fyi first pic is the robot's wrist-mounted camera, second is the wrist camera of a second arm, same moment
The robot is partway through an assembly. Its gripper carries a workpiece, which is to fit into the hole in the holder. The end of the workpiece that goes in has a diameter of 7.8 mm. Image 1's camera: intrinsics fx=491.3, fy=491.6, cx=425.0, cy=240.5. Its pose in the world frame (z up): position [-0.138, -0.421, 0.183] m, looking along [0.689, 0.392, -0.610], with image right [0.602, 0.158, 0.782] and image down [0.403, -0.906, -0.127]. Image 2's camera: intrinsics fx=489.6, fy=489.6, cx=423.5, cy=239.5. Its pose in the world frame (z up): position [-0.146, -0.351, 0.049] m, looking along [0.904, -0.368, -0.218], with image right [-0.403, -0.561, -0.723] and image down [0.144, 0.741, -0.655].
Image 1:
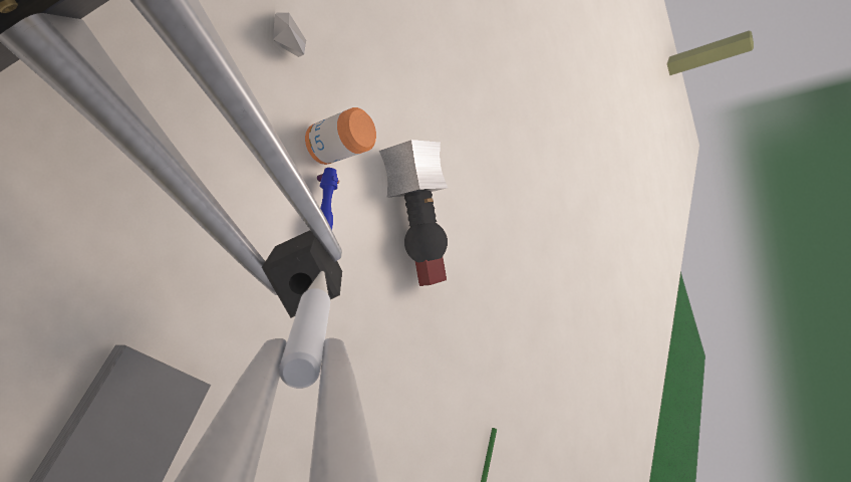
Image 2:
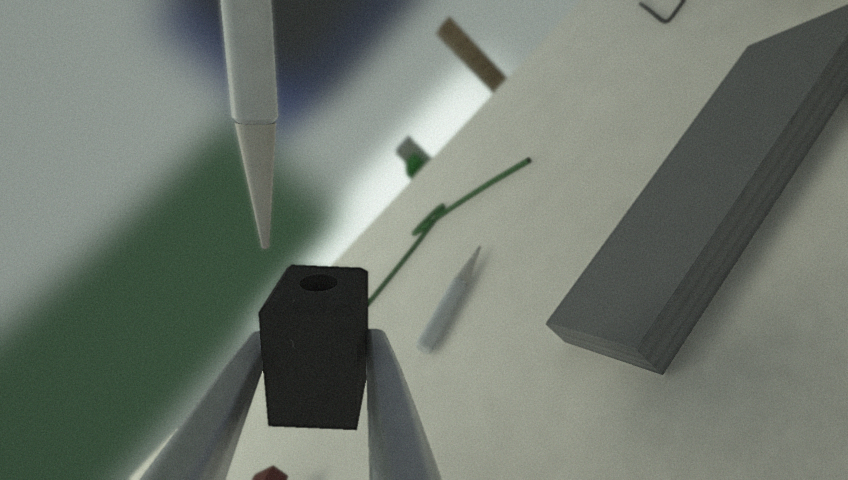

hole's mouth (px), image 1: [300, 283]
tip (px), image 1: [322, 273]
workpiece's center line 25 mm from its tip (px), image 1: [316, 299]
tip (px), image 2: [265, 247]
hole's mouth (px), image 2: [318, 282]
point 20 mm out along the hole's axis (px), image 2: [315, 197]
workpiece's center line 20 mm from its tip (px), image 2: [258, 154]
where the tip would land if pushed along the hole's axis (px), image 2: [268, 285]
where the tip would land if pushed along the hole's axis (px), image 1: [324, 265]
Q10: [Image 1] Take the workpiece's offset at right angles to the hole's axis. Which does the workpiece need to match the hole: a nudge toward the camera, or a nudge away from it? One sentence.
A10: It needs a nudge away from the camera.
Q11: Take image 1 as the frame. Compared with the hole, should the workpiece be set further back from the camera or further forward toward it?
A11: Further back
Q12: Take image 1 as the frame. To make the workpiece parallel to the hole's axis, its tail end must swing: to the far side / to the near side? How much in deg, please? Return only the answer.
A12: 0.0 degrees
